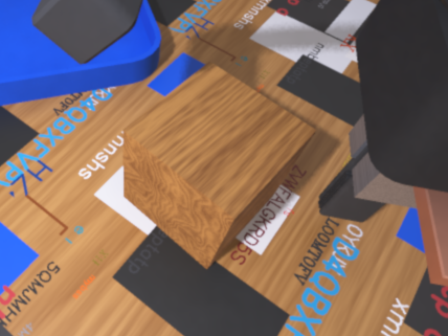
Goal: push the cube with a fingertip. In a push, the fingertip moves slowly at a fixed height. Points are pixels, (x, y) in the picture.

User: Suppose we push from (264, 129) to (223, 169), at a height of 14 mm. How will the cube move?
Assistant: It slides along with almost no turn.
